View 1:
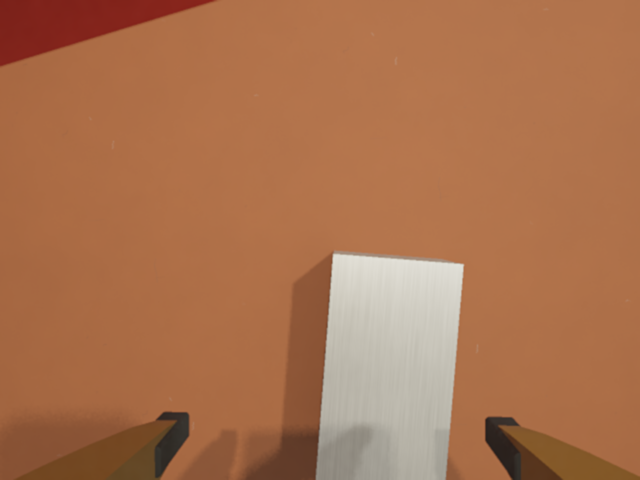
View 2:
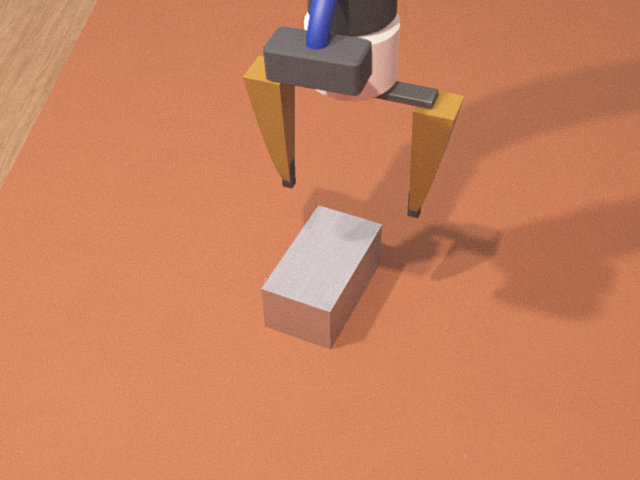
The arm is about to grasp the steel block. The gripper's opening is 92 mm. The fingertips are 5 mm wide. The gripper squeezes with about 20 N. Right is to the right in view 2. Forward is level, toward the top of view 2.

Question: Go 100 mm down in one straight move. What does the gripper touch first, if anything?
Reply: The steel block
